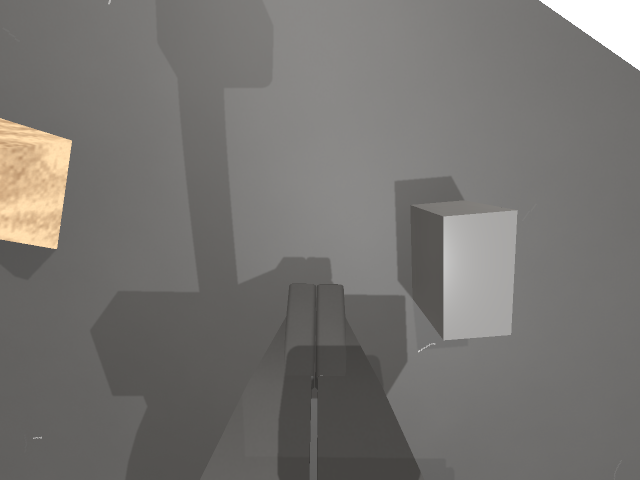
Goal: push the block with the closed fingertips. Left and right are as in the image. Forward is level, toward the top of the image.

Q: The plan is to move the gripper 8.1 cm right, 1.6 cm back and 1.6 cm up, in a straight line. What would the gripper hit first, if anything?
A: The block

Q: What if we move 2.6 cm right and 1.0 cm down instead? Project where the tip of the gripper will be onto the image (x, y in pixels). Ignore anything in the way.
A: (382, 282)

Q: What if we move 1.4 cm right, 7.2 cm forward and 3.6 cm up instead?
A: (384, 19)

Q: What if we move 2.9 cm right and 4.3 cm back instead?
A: (389, 393)

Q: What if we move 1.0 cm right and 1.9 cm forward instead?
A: (343, 240)

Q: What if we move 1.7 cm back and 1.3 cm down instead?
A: (316, 318)

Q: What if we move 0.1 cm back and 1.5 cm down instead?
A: (317, 279)
